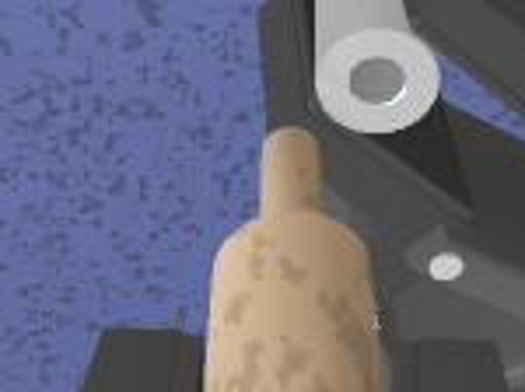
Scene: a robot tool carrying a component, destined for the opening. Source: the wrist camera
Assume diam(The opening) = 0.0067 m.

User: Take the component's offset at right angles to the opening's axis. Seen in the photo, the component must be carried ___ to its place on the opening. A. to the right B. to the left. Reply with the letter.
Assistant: A
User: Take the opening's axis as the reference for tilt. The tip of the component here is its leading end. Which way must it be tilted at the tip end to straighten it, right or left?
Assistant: right
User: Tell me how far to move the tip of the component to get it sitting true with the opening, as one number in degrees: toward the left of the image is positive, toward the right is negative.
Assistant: -1.8°
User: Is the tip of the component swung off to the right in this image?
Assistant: No.
